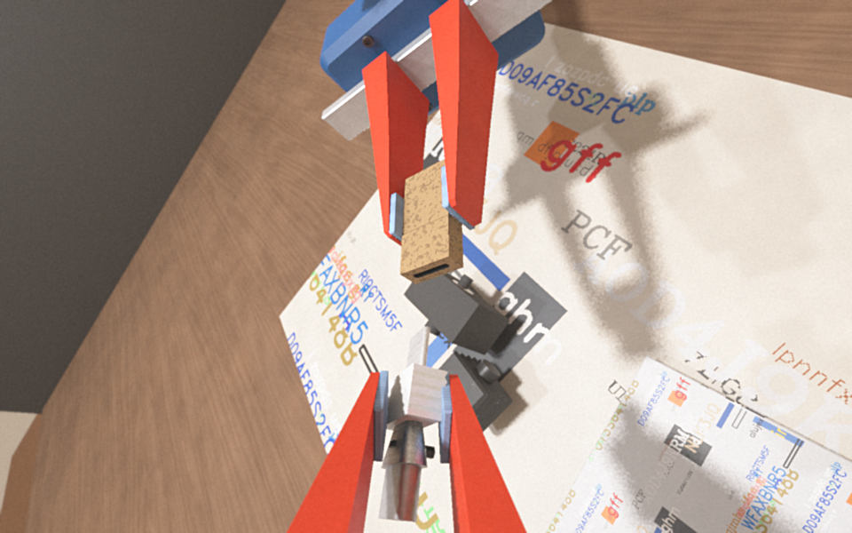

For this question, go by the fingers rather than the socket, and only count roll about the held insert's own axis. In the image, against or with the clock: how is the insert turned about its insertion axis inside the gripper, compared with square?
with the clock

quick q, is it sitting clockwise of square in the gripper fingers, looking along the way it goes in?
yes

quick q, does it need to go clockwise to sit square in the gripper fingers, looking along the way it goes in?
no

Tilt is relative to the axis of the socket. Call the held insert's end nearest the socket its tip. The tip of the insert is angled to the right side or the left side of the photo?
It is angled to the right side.

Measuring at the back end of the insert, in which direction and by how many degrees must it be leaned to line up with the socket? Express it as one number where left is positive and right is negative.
-4.9°

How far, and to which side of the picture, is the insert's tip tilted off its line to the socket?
4.9° to the right

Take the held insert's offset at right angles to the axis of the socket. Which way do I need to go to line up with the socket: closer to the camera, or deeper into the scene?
Closer to the camera.

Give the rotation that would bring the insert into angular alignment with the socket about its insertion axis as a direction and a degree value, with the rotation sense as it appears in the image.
clockwise 29.8 deg

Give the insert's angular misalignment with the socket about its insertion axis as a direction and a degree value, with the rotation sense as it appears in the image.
anticlockwise 29.8 deg

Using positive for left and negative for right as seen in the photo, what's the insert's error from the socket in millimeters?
+2.9 mm

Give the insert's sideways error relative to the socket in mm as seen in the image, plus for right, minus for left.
-2.9 mm

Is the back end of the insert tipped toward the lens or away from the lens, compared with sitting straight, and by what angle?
Toward the lens, 2.5°

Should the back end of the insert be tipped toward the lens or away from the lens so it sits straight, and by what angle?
Away from the lens, 2.5°

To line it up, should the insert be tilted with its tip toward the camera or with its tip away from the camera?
Tilt it 2.5° with its tip toward the camera.
